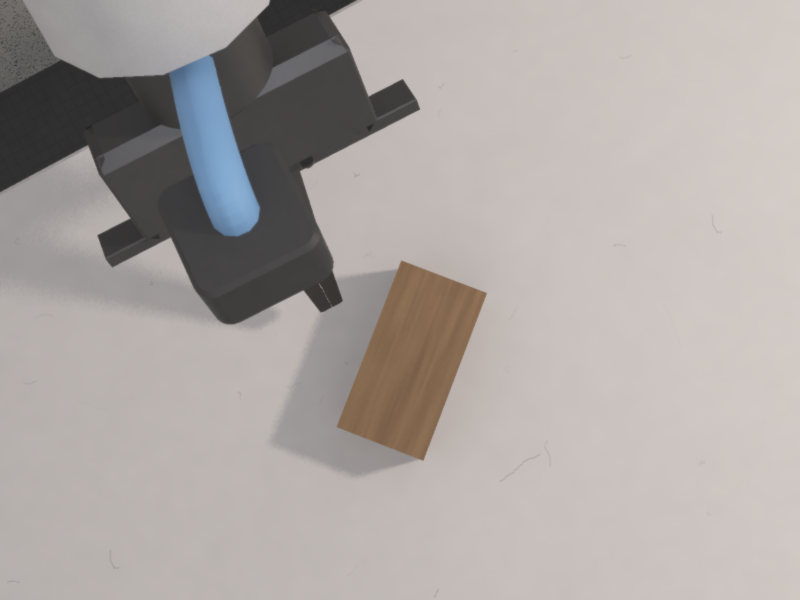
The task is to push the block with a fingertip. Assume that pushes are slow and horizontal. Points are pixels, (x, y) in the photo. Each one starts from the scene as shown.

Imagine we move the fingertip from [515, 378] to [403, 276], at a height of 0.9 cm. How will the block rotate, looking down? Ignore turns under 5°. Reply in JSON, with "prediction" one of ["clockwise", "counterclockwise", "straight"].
{"prediction": "counterclockwise"}

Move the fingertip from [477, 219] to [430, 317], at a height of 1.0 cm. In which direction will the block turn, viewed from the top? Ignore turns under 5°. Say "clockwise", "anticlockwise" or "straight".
straight

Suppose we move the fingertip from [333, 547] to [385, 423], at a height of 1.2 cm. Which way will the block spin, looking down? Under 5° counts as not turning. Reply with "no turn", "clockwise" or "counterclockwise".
no turn

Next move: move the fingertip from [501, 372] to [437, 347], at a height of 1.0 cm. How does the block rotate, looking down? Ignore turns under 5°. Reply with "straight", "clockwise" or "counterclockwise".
counterclockwise

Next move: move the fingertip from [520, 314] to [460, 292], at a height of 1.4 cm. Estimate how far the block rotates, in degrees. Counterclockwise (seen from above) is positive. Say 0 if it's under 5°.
21

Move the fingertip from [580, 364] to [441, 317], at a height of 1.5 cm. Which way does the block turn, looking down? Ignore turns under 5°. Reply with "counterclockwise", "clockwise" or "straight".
counterclockwise
